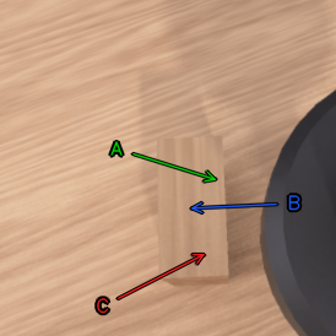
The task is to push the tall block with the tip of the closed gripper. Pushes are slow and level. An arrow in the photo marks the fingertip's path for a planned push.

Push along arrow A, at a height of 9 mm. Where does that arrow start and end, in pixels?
From (132, 153) to (215, 179)

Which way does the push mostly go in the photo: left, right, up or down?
right

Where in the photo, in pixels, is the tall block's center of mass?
(196, 218)

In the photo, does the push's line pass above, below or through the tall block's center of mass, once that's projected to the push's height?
Above it

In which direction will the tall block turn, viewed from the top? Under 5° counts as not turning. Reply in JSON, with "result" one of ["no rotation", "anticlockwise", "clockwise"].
{"result": "clockwise"}
